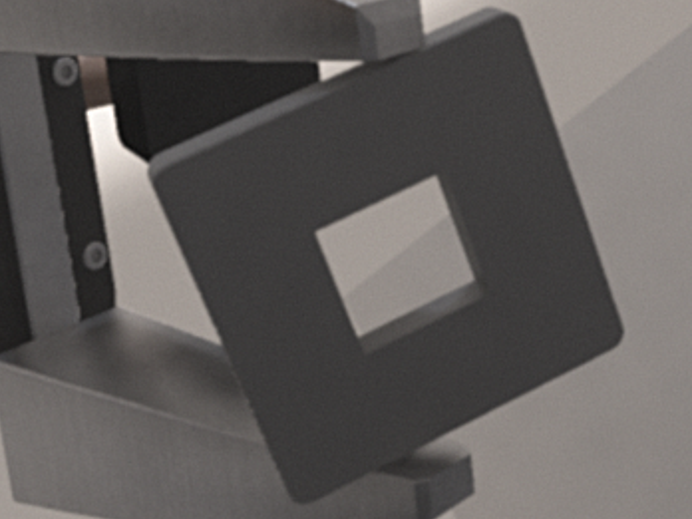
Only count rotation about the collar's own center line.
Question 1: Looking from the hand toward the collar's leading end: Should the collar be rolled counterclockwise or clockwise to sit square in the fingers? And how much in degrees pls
Counterclockwise, 15°

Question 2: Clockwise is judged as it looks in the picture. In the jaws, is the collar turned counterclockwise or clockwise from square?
Counterclockwise

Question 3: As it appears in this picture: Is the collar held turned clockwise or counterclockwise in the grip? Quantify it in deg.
Counterclockwise, 15°

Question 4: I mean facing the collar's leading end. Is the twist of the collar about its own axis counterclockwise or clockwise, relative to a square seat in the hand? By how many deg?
Counterclockwise, 15°
